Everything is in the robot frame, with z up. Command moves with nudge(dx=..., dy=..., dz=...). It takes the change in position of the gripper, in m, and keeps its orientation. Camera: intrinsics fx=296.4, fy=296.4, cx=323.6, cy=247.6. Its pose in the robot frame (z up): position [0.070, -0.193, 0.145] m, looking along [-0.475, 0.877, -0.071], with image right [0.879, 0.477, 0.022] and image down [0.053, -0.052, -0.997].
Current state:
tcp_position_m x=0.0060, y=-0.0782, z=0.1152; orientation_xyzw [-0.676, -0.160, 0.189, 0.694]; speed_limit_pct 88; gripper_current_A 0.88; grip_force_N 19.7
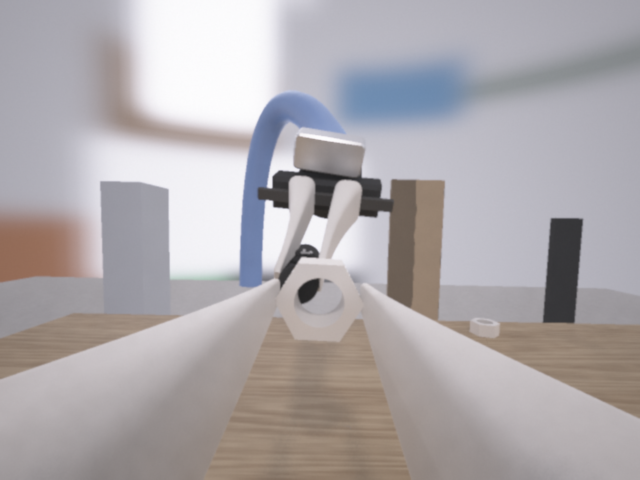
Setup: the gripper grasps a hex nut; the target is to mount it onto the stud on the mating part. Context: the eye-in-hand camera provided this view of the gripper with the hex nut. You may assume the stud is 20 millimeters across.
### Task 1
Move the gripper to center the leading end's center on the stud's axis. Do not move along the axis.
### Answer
nudge(dx=-0.0087, dy=-0.0051, dz=0.0034)
